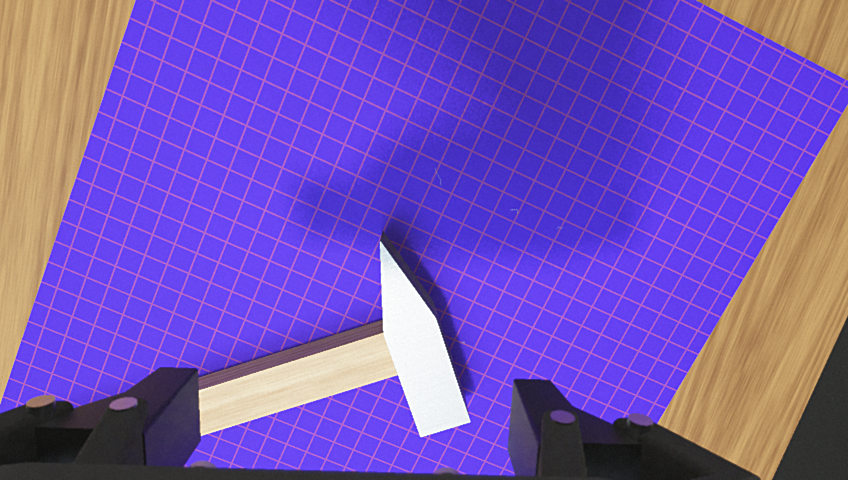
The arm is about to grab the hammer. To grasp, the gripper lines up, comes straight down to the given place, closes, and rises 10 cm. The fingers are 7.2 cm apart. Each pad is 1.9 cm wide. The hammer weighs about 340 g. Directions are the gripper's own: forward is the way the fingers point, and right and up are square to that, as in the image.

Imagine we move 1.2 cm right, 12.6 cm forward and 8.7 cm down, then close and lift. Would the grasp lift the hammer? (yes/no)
no
